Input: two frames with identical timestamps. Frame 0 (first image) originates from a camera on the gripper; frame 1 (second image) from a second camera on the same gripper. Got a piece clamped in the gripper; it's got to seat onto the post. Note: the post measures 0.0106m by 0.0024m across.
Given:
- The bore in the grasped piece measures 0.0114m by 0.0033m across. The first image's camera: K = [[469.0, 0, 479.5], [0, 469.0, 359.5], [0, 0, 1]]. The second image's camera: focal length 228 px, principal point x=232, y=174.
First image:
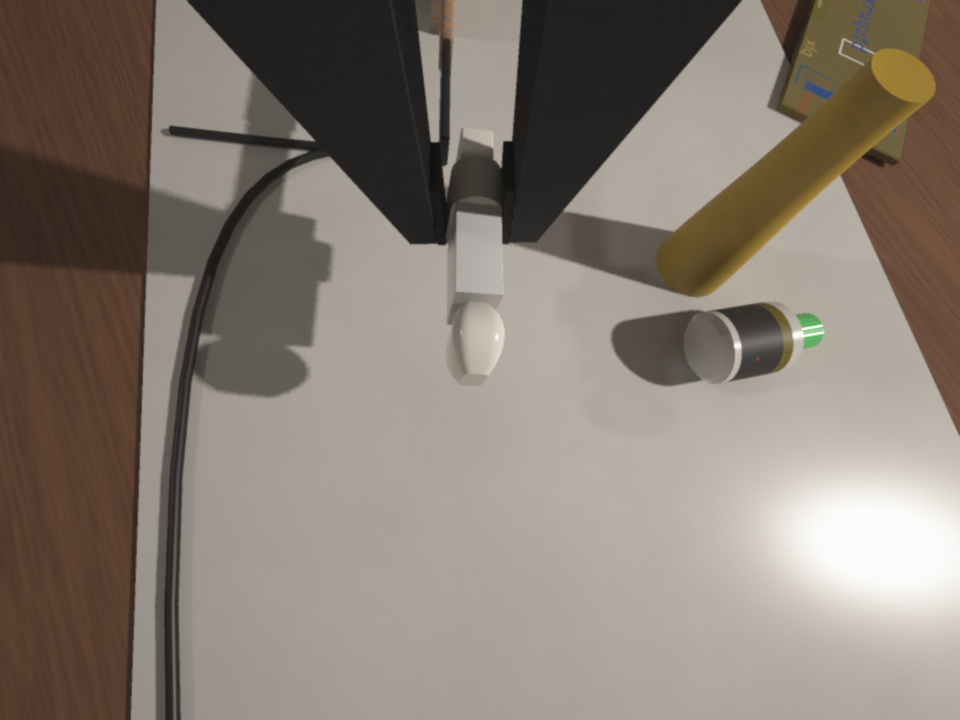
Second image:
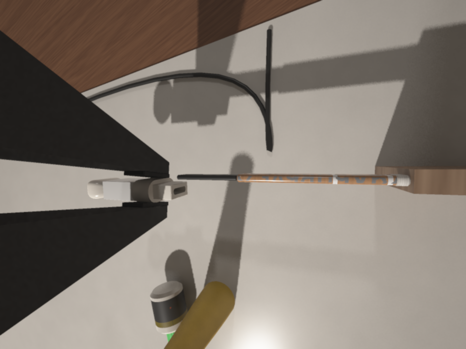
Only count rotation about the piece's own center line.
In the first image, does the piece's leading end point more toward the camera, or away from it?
Away

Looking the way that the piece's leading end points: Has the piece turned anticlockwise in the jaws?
No
